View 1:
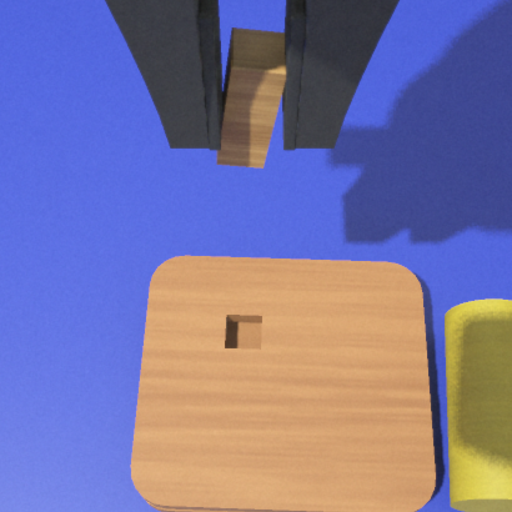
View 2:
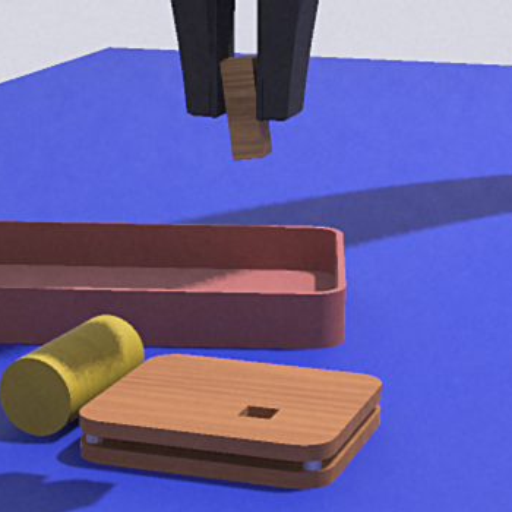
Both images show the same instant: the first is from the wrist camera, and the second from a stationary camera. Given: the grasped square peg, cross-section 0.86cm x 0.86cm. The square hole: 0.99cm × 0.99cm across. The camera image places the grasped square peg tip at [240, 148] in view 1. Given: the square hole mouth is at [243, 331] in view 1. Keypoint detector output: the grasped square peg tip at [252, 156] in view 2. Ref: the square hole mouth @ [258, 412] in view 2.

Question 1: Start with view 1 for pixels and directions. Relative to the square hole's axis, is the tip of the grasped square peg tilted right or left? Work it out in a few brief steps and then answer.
Tip at [240, 148]
20 mm back along its center line: [254, 73]
If it were straight, that would be at [238, 74]
The difference has a component of 16.4 px right
At about 6.18 px/mm, that's 16.4 / 6.18 = 2.7 mm
Its top leans asin(2.7 / 20) = 8° that way, so its tip points left
=> Left
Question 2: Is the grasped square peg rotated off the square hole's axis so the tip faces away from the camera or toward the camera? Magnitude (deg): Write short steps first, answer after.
If it were straight, the grasped square peg would be seen about 36° from end-on
It's seen about 37° from end-on
Its top leans 37 - 36 = 1° away from the camera, so its tip points toward the camera
=> Toward, 1 degree
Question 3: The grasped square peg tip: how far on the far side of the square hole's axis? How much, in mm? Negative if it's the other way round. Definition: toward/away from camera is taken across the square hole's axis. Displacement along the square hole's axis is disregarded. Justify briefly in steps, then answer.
View 1: tip at [240, 148], square hole at [243, 331]
View 2: tip at [252, 156], square hole at [258, 412]
Let g be the gap along the axis, d the offset away from view 1's camera, and s the offset to the right in view 1
s ≈ 0.3 mm
In view 1 it looks 34.1 mm out along the axis: 0.37 g + 0.93 d = 34.1
In view 2 it looks 68.1 mm out along the axis: 0.95 g - 0.31 d + 0.08 s = 68.1
Solving: g = 74.0 mm, d = 7.2 mm
=> 7.2
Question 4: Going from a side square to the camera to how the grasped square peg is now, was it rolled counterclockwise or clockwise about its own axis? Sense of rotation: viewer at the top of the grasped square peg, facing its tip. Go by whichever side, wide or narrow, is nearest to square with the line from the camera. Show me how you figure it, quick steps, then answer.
Across its tip, its midline runs from [216, 146] to [262, 150]
Square to the camera, that would run from [217, 143] to [262, 152]
So it's rolled about 9° counterclockwise
=> Counterclockwise
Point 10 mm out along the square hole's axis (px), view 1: [243, 317]
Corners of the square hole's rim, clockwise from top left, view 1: [226, 314], [262, 315], [261, 349], [224, 348]
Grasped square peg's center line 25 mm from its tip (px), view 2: [240, 59]
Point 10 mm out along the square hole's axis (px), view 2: [258, 379]
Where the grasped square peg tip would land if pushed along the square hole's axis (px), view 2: [251, 420]
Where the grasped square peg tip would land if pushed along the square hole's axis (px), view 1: [244, 307]
